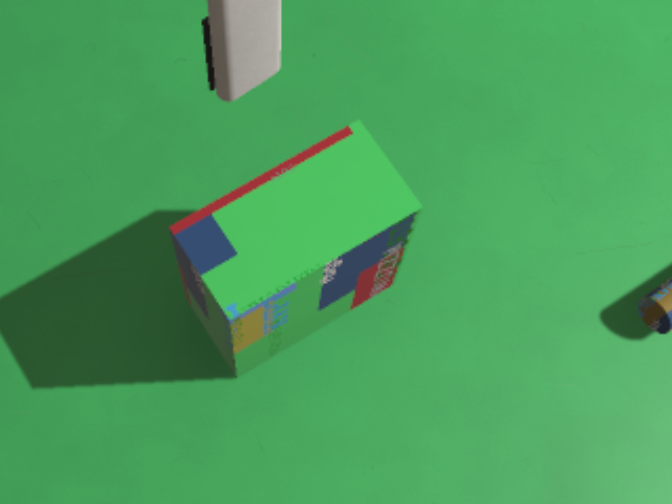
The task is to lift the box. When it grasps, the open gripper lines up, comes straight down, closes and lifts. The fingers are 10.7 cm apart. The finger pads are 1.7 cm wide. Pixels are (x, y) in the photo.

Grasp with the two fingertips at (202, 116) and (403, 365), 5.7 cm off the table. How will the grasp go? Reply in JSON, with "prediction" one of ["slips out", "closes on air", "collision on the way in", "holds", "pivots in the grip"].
{"prediction": "holds"}
